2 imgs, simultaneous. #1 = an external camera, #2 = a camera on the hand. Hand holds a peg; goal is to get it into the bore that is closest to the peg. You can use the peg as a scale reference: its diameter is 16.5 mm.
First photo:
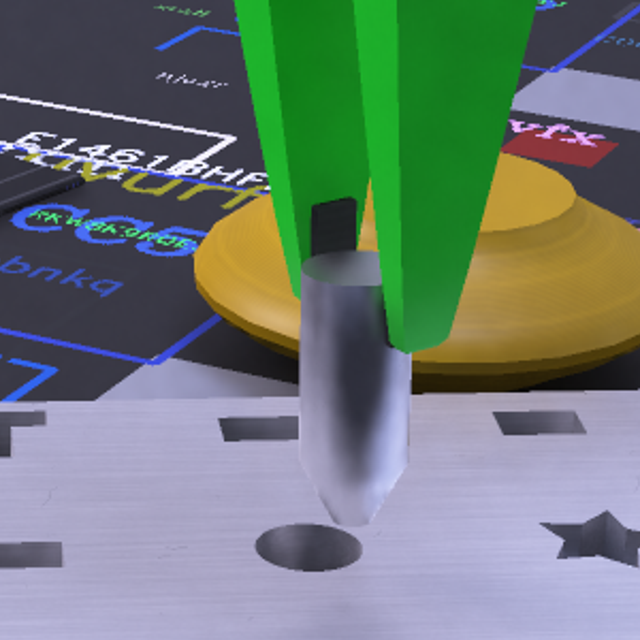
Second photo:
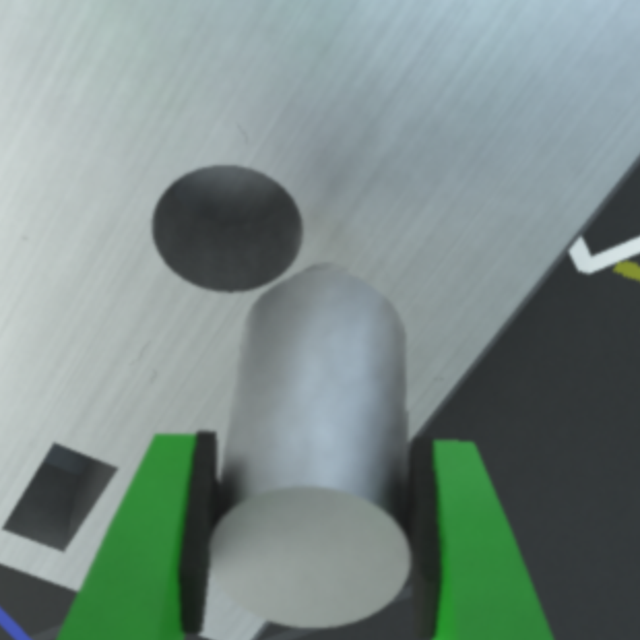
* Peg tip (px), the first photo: (352, 519)
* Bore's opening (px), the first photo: (308, 547)
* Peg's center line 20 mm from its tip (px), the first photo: (354, 395)
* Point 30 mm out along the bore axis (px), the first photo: (317, 368)
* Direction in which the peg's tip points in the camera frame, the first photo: [-0.01, 0.89, 0.46]
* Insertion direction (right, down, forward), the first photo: [-0.04, 0.87, 0.49]
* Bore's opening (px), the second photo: (227, 230)
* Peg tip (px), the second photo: (327, 285)
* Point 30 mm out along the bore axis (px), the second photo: (211, 402)
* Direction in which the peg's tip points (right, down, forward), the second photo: [0.02, -0.57, 0.82]
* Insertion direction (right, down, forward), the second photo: [-0.02, -0.57, 0.82]
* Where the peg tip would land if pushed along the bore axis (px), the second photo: (326, 236)
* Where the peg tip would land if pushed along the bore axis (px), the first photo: (349, 575)
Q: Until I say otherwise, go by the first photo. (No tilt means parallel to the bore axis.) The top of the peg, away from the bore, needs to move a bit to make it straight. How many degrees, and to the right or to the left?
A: 2° to the right
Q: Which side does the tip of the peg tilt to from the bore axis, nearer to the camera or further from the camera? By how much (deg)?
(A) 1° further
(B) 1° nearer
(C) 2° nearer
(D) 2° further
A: C
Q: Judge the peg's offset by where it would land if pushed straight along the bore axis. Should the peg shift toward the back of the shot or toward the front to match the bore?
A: Toward the back
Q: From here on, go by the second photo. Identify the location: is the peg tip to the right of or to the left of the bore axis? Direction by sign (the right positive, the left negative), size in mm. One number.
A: 11.1
